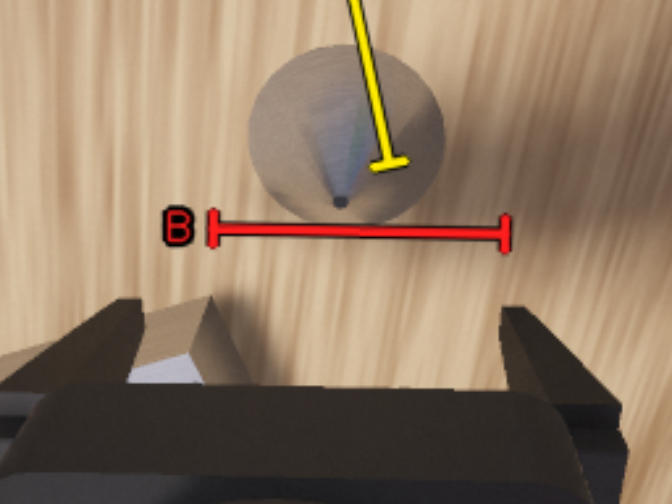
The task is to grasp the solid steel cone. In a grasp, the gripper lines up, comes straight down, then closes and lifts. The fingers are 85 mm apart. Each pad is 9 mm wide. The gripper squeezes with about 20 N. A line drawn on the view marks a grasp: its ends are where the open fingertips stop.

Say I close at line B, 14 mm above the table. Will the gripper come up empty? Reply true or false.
true
